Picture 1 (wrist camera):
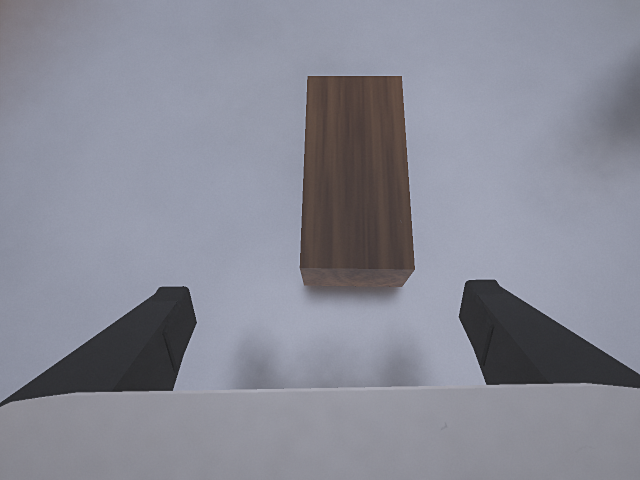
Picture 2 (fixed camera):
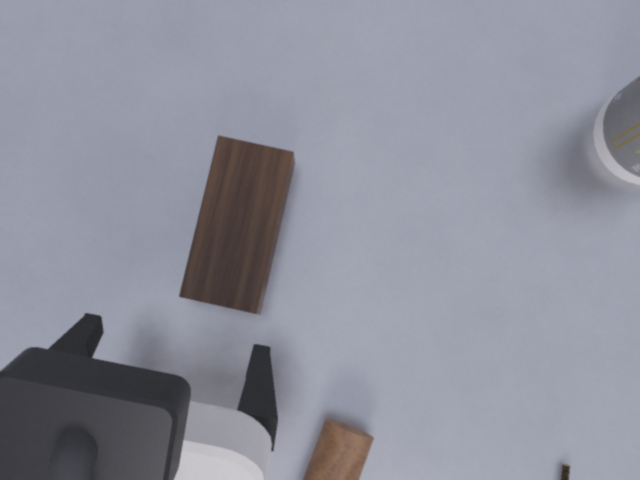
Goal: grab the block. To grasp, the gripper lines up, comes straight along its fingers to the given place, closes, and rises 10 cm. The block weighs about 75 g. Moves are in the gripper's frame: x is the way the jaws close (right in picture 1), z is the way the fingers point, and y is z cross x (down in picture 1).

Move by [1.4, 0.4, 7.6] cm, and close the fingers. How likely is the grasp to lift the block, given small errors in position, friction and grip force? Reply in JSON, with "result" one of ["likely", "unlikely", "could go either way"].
{"result": "likely"}

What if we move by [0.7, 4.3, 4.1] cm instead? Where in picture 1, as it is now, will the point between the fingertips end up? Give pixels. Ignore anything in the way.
[342, 321]

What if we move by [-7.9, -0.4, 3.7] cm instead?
[116, 236]

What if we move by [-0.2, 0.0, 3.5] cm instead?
[318, 242]

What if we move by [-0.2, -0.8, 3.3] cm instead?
[318, 226]

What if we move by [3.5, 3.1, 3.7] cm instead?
[411, 304]

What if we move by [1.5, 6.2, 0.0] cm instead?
[371, 433]

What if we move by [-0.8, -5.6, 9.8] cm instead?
[302, 63]

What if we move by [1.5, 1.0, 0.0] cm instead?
[374, 326]
